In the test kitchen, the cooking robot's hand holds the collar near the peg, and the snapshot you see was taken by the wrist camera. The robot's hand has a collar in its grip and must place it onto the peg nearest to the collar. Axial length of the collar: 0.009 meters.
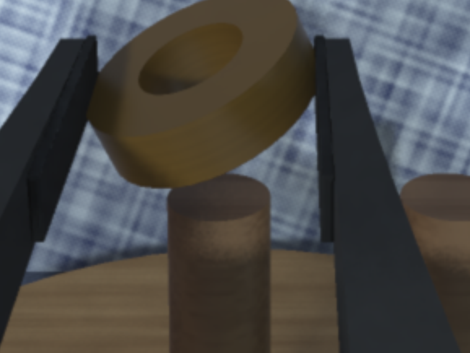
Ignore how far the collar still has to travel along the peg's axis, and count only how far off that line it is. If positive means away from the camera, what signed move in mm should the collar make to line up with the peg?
+2.7 mm
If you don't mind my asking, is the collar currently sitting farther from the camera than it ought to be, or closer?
closer
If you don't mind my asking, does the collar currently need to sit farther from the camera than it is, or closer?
farther
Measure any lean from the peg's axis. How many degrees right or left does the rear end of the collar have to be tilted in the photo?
23° right.
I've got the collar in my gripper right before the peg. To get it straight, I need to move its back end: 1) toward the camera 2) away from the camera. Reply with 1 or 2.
2
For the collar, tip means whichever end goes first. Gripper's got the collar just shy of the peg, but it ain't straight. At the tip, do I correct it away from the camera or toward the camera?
Toward
